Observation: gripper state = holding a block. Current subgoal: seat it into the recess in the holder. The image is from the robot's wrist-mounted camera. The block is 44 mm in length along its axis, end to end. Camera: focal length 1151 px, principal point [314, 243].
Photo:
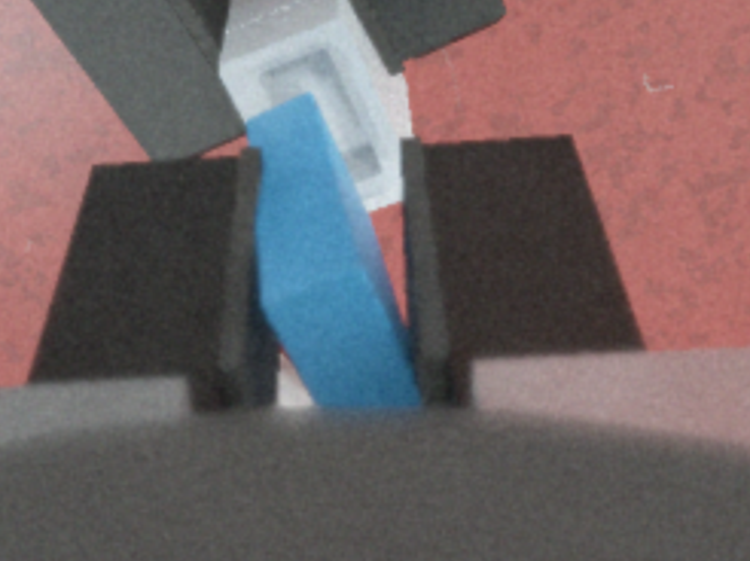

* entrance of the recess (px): [322, 132]
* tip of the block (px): [309, 172]
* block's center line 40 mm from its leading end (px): [349, 348]
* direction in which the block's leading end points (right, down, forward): [-0.08, -0.41, 0.91]
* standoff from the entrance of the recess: 0.7 cm
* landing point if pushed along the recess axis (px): [310, 140]
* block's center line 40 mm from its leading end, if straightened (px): [305, 427]

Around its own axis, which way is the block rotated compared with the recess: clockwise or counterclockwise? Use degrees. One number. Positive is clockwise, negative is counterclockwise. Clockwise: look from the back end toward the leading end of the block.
0.0

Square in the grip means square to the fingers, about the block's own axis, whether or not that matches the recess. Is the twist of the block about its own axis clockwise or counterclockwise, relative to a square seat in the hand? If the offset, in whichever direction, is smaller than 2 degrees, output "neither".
counterclockwise

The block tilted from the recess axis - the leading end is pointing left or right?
left

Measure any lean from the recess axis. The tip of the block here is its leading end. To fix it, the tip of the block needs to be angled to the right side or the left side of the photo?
It needs to be angled to the right side.

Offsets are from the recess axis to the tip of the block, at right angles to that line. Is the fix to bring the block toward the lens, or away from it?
Toward the lens, 1 mm.

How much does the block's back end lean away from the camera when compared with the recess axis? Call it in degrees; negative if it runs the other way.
-11.3

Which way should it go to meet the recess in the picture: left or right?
Right

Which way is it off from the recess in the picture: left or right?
Left
